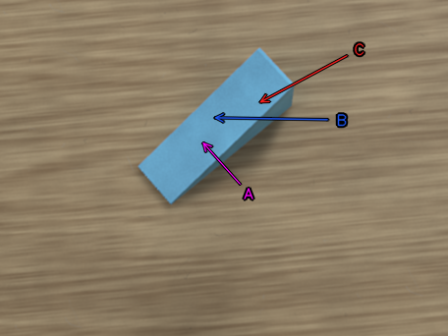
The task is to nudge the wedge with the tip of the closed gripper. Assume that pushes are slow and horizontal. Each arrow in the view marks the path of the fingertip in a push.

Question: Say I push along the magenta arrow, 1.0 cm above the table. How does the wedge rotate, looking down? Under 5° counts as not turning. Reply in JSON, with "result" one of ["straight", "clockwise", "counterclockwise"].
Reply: {"result": "clockwise"}
